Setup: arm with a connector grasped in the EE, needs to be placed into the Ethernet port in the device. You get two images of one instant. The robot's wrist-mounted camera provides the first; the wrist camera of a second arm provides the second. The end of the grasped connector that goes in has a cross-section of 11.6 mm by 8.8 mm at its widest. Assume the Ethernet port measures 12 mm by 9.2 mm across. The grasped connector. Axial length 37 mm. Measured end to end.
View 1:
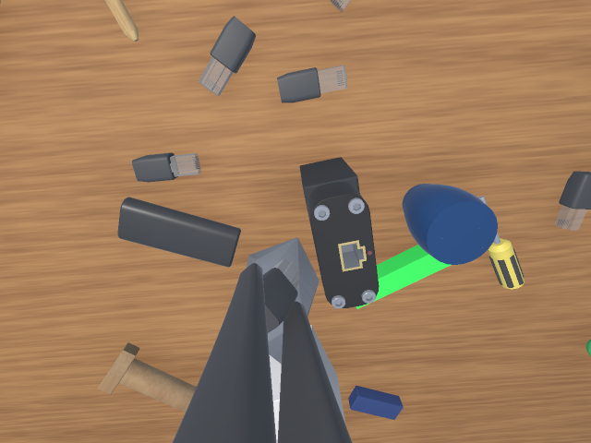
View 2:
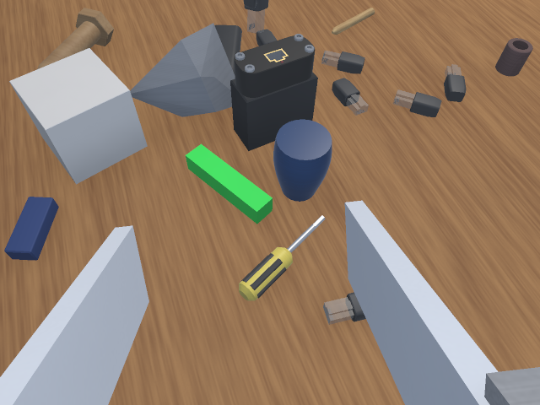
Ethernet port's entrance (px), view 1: (350, 256)
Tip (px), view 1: (287, 272)
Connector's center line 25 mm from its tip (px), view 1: (269, 299)
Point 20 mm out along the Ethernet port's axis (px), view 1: (360, 281)
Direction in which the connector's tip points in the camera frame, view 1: [0.24, -0.26, 0.94]
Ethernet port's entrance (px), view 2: (276, 55)
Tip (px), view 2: (255, 30)
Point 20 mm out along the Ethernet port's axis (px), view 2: (276, 28)
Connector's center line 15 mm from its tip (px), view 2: (256, 8)
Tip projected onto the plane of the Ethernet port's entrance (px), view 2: (255, 33)
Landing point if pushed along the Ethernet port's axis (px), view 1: (287, 269)
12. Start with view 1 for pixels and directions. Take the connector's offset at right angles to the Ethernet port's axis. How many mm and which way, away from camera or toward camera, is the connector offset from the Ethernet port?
1.4 mm away from the camera.
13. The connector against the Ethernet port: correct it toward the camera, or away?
toward the camera
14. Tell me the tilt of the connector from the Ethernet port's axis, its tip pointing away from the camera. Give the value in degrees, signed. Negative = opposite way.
10
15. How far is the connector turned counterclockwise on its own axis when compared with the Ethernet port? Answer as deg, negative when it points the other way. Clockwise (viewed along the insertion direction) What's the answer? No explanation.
30
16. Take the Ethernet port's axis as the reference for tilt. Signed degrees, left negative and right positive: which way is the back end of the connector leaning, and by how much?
-14°
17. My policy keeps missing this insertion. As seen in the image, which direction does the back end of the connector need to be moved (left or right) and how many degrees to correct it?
Right, 14 degrees
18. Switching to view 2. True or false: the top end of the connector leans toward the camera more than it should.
False
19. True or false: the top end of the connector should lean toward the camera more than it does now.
True
